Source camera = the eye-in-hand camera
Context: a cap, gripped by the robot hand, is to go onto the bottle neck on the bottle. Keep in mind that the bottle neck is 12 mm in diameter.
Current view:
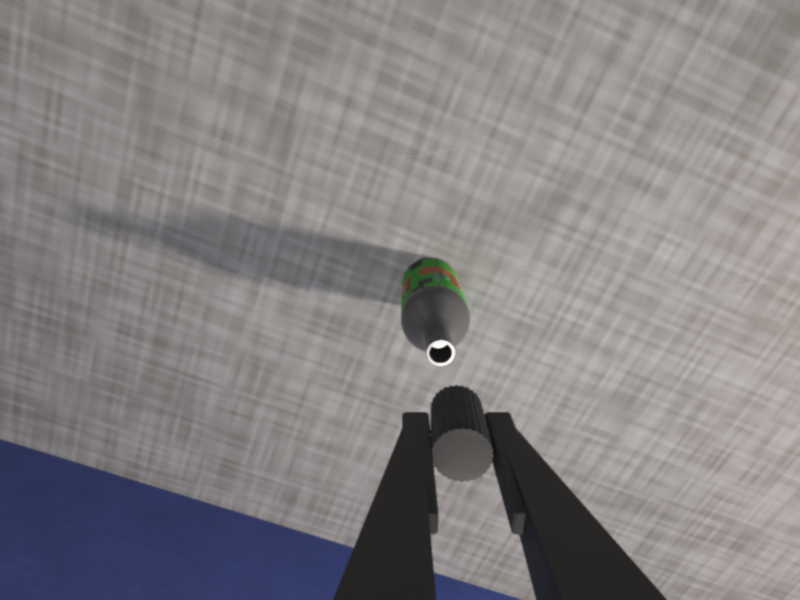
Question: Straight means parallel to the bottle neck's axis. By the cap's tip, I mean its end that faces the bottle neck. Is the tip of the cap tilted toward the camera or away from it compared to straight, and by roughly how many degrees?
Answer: Away from the camera, 4°
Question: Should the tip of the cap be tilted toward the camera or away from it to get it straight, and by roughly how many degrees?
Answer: Toward the camera, 4°
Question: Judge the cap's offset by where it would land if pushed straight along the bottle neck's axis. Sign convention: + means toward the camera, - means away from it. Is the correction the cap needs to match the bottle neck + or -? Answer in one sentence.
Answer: The correction is -.
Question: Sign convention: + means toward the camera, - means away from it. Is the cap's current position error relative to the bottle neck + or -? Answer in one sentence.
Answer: The error is +.
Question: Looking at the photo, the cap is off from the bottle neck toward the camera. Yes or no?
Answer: Yes
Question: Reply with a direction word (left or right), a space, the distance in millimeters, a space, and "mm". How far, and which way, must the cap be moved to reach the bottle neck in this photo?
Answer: left 2 mm
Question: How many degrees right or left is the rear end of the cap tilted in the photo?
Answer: 2° left.
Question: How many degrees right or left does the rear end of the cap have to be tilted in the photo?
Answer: 2° right.
